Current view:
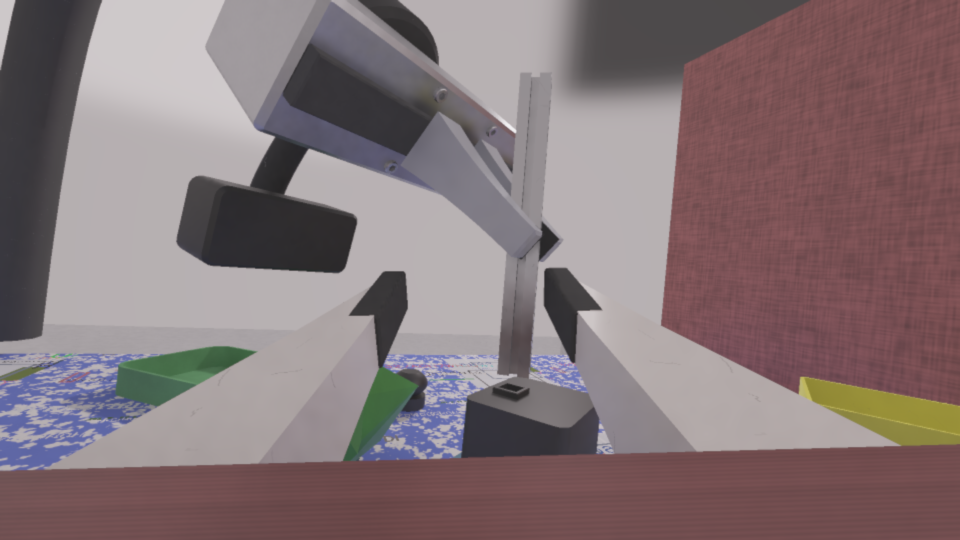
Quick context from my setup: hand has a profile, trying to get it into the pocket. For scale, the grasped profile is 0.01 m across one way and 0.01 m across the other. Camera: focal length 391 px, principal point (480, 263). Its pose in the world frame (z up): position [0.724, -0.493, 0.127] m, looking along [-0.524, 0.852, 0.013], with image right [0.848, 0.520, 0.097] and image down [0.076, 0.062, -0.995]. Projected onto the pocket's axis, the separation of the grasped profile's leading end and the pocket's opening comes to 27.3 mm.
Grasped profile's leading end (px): (514, 372)
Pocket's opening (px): (511, 387)
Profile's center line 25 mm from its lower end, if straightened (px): (521, 295)
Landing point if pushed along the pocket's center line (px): (506, 456)
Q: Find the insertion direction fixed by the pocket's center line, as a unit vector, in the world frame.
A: [0.00, 0.00, -1.00]
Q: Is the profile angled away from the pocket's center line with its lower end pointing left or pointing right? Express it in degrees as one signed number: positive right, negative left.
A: +1
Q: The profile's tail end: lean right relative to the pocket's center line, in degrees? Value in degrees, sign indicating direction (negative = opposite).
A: -1
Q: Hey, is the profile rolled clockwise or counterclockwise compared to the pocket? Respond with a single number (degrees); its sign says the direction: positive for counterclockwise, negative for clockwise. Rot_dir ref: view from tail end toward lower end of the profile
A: +21
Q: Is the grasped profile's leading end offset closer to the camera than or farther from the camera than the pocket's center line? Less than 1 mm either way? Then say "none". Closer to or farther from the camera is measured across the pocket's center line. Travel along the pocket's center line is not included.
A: Closer
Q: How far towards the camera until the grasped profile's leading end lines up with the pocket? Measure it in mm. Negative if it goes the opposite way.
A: -77.4
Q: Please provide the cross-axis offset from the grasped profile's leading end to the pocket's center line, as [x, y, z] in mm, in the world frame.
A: [-33.5, 69.7, 0.0]
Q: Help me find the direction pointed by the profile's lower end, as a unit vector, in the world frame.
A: [0.02, 0.00, -1.00]
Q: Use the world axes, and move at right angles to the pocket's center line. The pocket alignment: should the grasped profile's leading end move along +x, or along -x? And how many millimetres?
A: 33.5 mm -x
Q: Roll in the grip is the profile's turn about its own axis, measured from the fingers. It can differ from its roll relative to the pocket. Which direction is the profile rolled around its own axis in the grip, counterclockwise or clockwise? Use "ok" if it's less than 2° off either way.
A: Counterclockwise
